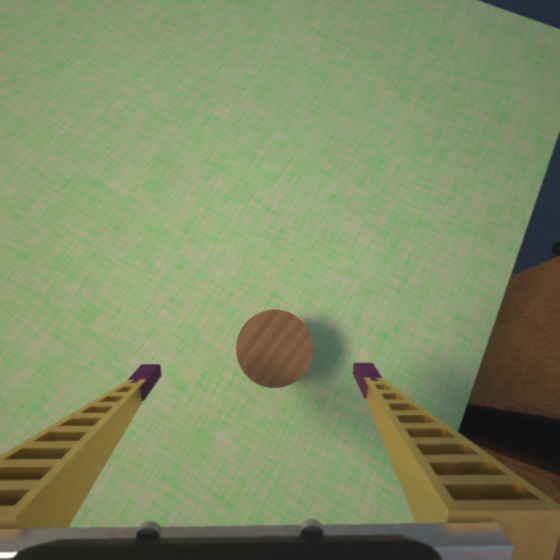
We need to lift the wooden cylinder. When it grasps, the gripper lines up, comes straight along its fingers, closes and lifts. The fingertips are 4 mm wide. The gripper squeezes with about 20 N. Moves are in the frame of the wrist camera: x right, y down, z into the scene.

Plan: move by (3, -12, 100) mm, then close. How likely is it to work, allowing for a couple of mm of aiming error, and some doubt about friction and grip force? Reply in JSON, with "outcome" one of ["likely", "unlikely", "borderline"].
{"outcome": "borderline"}
